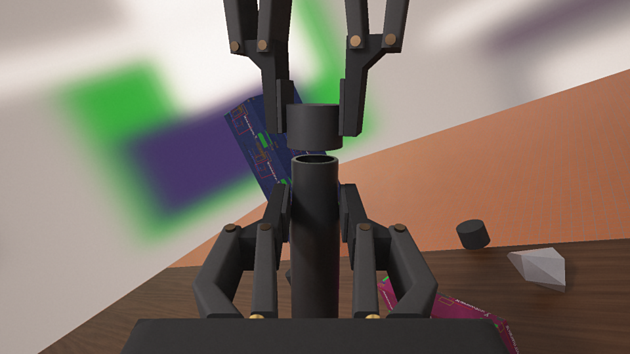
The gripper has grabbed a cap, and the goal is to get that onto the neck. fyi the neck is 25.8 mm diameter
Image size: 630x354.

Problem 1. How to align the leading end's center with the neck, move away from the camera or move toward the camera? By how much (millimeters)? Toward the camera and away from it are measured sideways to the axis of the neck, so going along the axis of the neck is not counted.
Can't tell exactly from this view: somewhere between 8.0 mm toward and 4.0 mm away. I'd look again from closer, or from another side.

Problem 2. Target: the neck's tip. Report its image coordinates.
(314,158)

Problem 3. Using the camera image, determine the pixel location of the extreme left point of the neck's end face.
(292,158)

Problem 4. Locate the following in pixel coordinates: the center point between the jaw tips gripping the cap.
(314,132)

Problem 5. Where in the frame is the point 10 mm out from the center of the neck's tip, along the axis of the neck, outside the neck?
(314,140)

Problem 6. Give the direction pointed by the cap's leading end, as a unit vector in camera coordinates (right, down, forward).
[0.00, 0.96, 0.26]

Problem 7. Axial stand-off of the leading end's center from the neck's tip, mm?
6.8 mm

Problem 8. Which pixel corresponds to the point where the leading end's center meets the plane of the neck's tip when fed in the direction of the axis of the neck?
(315,158)
